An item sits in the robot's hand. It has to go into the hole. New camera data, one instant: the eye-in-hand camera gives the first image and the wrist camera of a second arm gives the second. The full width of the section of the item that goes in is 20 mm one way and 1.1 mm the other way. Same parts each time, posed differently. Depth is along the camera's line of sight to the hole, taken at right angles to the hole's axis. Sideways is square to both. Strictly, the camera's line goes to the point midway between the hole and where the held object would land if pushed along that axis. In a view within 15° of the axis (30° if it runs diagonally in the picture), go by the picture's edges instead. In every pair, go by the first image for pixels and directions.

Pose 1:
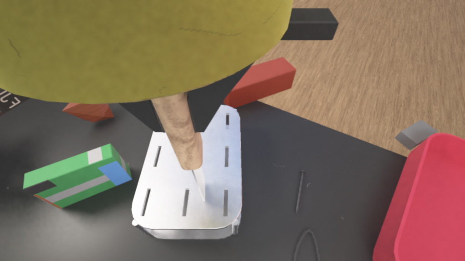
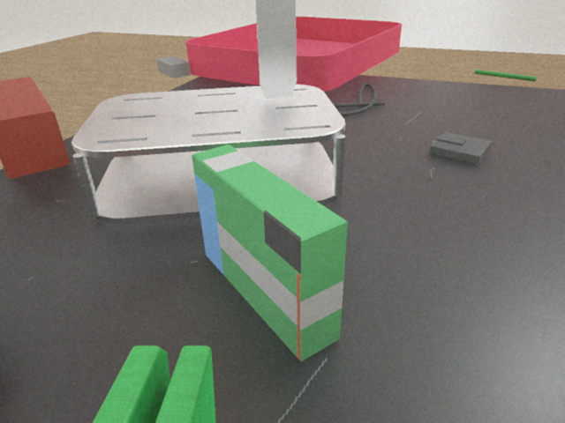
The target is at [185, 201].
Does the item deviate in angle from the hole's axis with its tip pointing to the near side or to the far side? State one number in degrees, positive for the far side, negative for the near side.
-1
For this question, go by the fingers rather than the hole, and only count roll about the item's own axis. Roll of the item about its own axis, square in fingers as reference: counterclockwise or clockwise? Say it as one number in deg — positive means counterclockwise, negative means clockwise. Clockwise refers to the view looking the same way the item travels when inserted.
5

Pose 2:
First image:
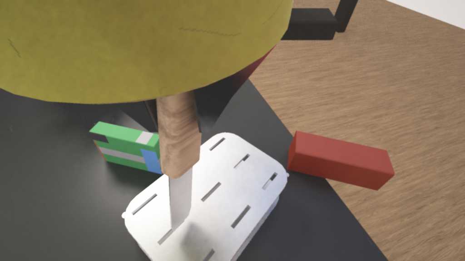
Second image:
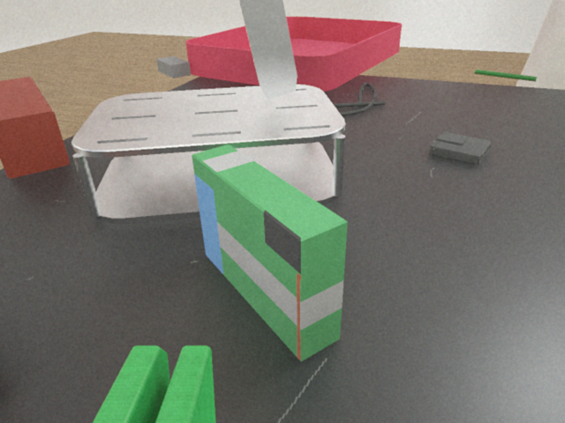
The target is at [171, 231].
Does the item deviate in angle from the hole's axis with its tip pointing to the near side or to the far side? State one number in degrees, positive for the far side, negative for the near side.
-9
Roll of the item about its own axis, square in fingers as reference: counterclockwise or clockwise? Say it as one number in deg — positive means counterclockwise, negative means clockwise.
-30

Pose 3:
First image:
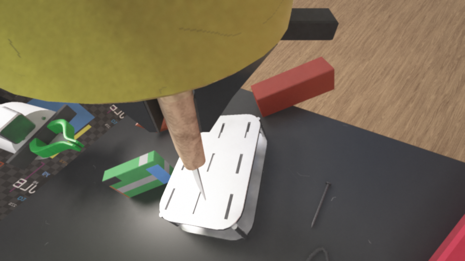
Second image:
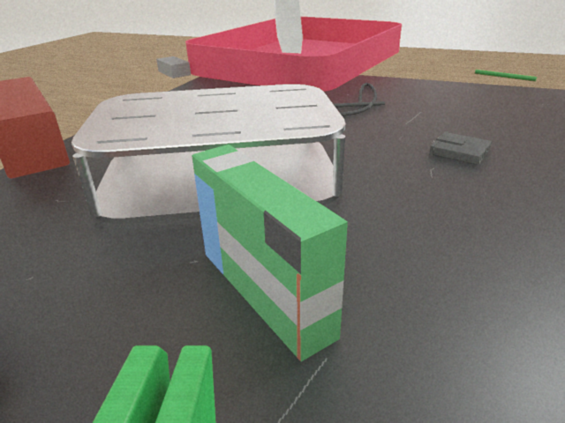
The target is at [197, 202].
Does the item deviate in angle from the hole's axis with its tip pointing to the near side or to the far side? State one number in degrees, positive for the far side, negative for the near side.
16
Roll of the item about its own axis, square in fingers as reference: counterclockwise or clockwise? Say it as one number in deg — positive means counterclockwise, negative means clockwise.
30

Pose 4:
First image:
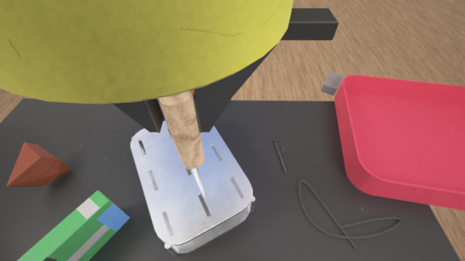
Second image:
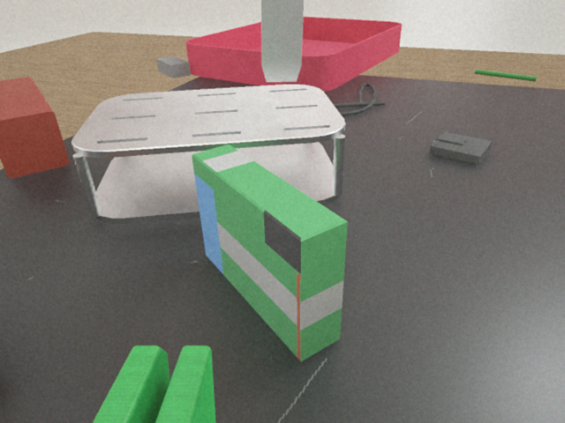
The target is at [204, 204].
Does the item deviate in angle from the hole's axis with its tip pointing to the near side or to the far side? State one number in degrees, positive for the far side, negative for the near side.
2
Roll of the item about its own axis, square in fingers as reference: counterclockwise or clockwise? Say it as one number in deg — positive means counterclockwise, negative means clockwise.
28
